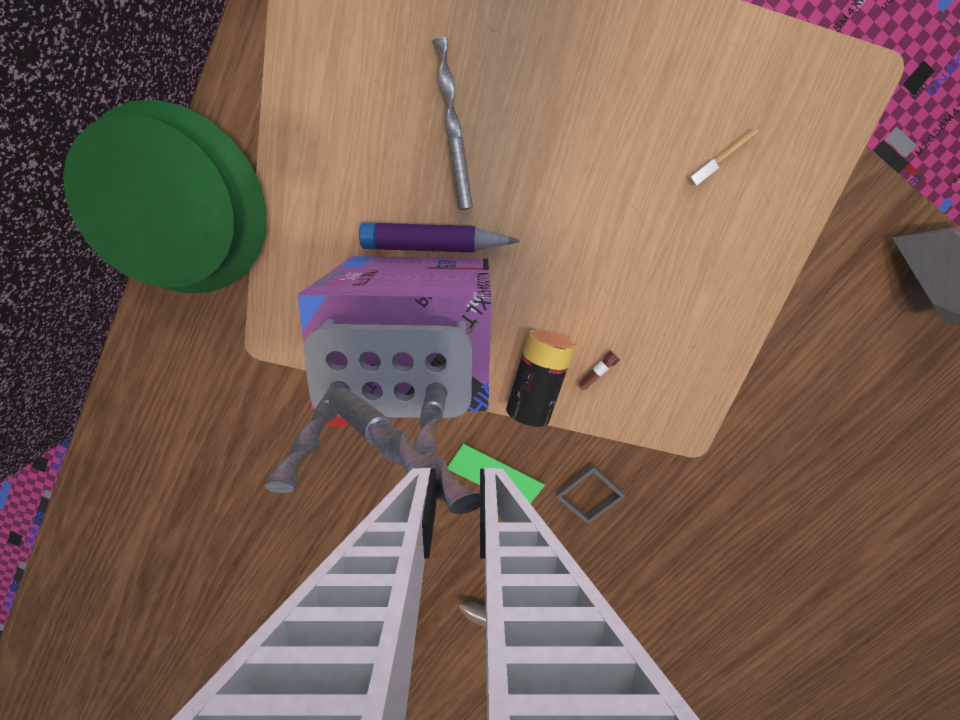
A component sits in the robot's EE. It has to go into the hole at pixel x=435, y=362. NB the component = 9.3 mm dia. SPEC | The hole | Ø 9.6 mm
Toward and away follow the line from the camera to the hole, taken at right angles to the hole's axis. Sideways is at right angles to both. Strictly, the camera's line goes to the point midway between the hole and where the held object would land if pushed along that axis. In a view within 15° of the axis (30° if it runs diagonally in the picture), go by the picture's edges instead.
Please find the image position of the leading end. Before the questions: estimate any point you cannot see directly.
[340, 398]

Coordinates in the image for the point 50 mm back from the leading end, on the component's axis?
[391, 440]

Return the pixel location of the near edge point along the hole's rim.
[439, 353]

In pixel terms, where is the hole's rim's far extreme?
[431, 371]

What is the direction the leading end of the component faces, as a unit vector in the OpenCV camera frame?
[-0.54, -0.17, 0.82]

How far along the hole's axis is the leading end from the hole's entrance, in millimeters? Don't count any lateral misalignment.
34.8 mm

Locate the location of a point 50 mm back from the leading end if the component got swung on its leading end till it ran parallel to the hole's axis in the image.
[291, 481]

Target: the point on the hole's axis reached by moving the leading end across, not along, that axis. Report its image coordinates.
[427, 398]

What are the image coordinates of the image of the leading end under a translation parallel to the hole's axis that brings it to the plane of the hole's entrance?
[361, 363]

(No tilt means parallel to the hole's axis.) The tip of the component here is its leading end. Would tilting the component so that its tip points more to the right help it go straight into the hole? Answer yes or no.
yes

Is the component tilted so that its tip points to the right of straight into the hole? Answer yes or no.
no

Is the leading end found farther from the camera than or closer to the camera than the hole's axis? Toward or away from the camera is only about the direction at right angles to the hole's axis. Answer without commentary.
farther

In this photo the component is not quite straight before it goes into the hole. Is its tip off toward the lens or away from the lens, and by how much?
Away from the lens, 24°

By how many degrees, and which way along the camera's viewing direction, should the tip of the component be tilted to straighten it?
24° toward the camera

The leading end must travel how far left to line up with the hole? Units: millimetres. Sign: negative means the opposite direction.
-30.1

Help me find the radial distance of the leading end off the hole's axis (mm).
33.0 mm
